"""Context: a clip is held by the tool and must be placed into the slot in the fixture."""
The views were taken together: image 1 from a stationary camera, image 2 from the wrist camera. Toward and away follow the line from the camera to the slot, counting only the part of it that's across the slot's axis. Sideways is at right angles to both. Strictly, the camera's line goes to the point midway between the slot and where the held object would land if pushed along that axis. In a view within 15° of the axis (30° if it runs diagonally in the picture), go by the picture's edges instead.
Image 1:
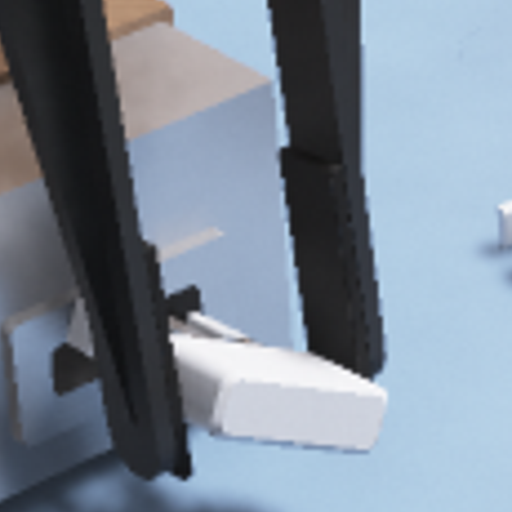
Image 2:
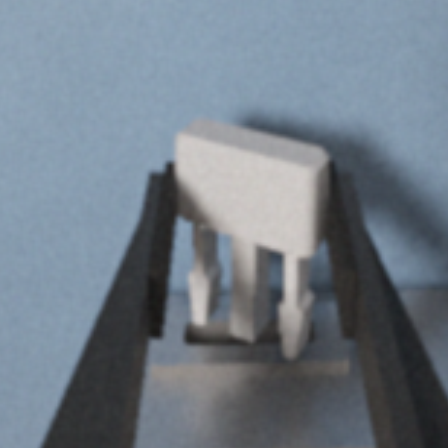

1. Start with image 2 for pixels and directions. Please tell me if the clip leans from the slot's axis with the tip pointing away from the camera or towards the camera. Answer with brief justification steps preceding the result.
If it were straight, the clip would be seen about 57° from end-on
It's seen about 51° from end-on
Its tail end leans 57 - 51 = 6° towards the camera, so its tip points away from the camera
Answer: away
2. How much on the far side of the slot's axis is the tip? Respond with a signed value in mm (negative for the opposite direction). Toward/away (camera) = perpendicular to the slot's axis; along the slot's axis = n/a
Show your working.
Image 2: tip at (249, 330), slot at (249, 332)
Image 1: tip at (134, 329), slot at (127, 339)
Let g be the gap along the axis, d the offset away from image 2's camera, and s the offset to the right in image 2
s ≈ 0.1 mm
In image 2 it looks 0.4 mm out along the axis: 0.84 g + 0.54 d = 0.4
In image 1 it looks -1.7 mm across the axis (down is positive): 0.67 d + 0.74 s = -1.7
Solving: g = 2.2 mm, d = -2.6 mm
Answer: -2.6
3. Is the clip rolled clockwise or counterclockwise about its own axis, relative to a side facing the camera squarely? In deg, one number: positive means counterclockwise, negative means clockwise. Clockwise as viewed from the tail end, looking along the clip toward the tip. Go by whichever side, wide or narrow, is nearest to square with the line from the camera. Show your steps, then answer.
Across its tip, its midline runs from (201, 312) to (301, 349)
Square to the camera, that would run from (193, 329) to (306, 330)
So it's rolled about 27° clockwise
Answer: -27
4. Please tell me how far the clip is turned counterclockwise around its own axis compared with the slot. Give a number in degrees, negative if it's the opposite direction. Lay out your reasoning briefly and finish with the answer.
Across its tip, its midline runs from (201, 312) to (301, 349)
Matched to the slot, that would run from (193, 330) to (306, 330)
So it's rolled about 28° clockwise
Answer: -28
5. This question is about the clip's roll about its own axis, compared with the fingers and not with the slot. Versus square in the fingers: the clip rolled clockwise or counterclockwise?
clockwise
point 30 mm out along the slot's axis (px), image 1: (265, 427)
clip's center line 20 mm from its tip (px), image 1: (220, 372)
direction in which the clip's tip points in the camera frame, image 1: [-0.62, -0.24, 0.75]
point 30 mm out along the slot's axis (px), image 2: (245, 181)
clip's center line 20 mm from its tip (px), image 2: (250, 235)
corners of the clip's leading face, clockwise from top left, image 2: (209, 302), (308, 338), (294, 360), (192, 321)
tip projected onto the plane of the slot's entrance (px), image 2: (250, 340)
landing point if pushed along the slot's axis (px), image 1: (125, 323)
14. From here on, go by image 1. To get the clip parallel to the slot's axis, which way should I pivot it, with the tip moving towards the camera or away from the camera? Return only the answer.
towards
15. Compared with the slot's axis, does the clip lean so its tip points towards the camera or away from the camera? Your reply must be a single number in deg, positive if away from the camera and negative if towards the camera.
6
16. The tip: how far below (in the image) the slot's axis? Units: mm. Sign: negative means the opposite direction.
-1.7
